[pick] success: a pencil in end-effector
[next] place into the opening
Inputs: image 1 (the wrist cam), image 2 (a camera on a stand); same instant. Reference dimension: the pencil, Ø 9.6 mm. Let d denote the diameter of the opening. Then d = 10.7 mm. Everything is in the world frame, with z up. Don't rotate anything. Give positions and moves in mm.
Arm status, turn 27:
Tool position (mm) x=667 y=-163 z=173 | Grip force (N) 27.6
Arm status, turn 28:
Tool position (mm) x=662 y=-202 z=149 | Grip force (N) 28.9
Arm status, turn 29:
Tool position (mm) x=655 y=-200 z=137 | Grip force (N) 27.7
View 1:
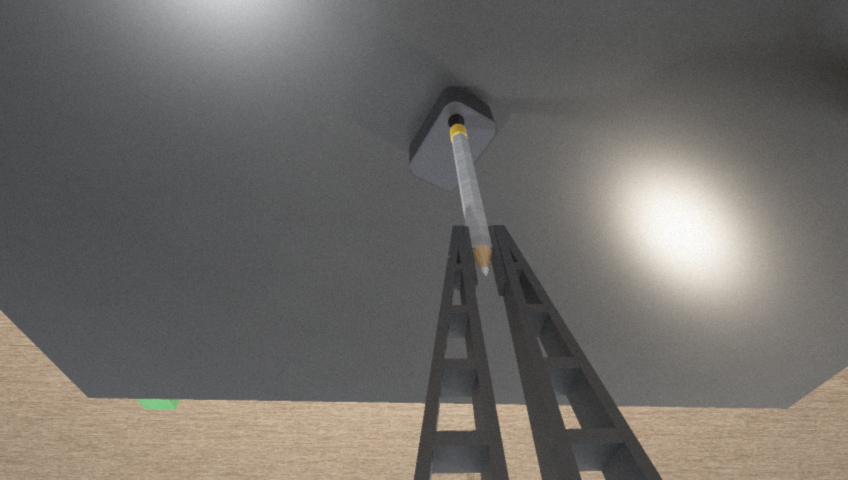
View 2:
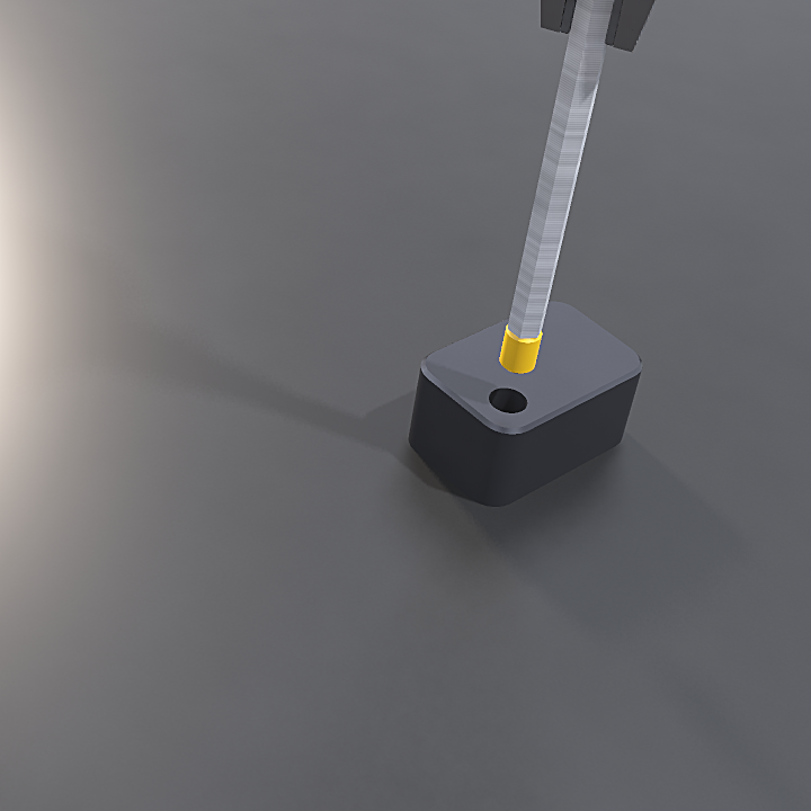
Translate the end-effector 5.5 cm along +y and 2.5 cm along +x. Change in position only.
x=25 y=55 z=0

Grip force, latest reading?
27.7 N

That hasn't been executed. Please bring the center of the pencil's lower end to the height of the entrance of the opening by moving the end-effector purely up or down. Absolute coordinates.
x=655 y=-200 z=124
